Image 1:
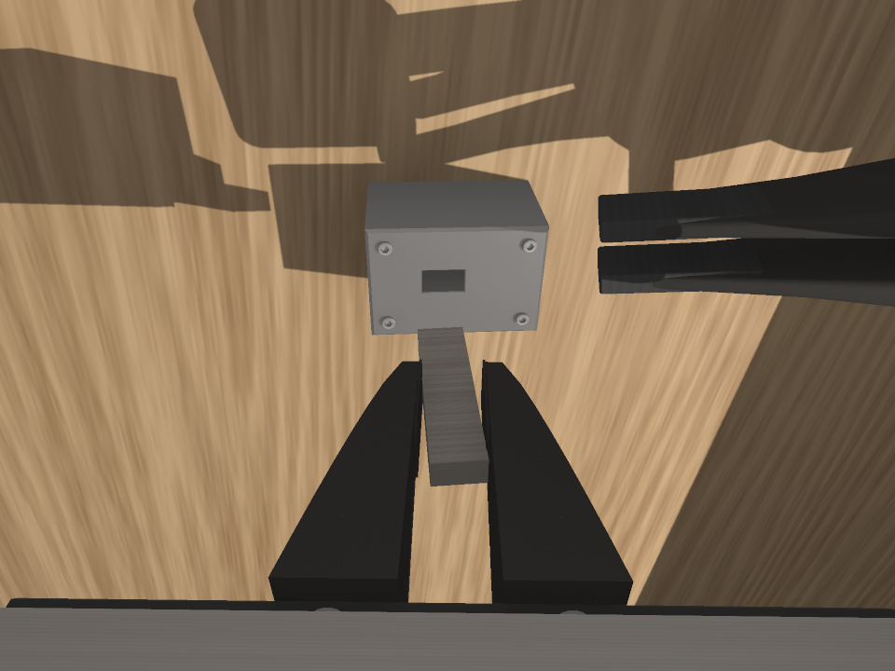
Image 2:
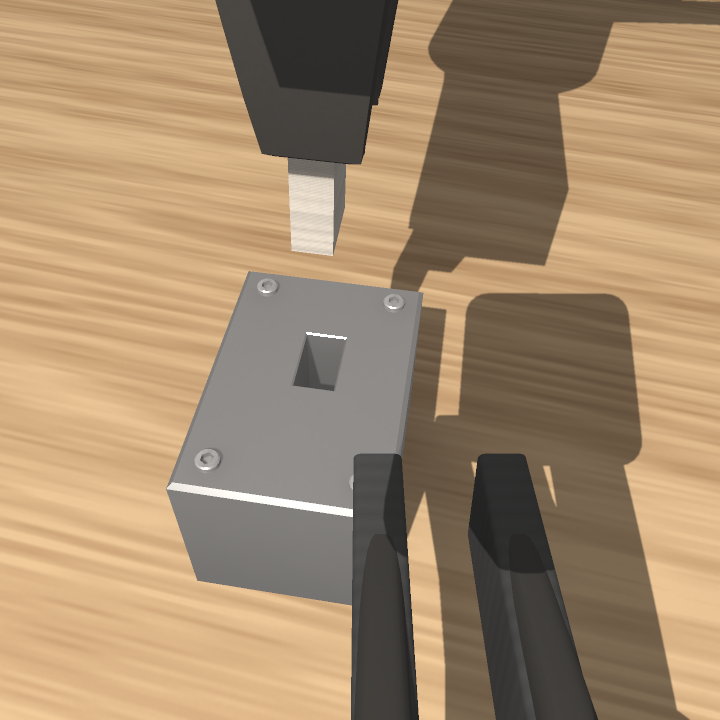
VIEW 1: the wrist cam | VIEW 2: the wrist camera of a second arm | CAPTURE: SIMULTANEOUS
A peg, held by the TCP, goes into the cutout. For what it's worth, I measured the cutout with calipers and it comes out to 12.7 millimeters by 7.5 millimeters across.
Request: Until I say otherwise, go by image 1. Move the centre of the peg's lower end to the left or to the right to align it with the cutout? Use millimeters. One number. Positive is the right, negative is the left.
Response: +2.7

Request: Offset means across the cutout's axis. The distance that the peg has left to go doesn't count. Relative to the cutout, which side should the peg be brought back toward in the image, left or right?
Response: Right

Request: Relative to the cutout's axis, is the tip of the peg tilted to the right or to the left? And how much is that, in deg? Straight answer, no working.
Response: 1° left

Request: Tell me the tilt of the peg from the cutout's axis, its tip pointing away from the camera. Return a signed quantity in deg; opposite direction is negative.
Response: +1

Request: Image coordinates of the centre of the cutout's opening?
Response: (443, 281)

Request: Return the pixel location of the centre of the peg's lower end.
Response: (440, 338)

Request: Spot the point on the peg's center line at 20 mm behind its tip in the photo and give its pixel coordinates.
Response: (446, 385)

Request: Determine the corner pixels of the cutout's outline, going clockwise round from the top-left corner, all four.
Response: (421, 271), (464, 270), (464, 291), (422, 292)

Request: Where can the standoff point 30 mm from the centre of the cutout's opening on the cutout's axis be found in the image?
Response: (450, 340)

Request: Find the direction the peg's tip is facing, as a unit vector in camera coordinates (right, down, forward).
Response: [-0.09, -0.56, 0.82]

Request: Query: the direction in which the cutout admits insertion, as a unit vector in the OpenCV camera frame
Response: [-0.07, -0.58, 0.81]

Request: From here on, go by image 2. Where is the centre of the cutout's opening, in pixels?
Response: (320, 360)

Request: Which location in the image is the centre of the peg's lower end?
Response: (319, 228)

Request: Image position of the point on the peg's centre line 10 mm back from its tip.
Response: (318, 176)

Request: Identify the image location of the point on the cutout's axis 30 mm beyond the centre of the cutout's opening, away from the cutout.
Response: (316, 233)

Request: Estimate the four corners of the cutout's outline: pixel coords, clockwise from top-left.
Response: (307, 333), (345, 338), (333, 389), (293, 384)

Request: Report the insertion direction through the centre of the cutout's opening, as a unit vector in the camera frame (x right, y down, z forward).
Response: [-0.02, 0.65, 0.76]

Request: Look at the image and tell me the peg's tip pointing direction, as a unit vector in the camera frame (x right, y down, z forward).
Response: [-0.04, 0.64, 0.77]

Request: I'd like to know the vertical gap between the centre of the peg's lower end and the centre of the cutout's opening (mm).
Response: 28.8

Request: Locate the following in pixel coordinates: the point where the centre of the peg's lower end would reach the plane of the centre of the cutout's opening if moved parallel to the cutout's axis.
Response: (322, 349)

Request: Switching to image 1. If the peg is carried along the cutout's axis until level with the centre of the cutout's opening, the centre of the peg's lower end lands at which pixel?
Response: (434, 282)
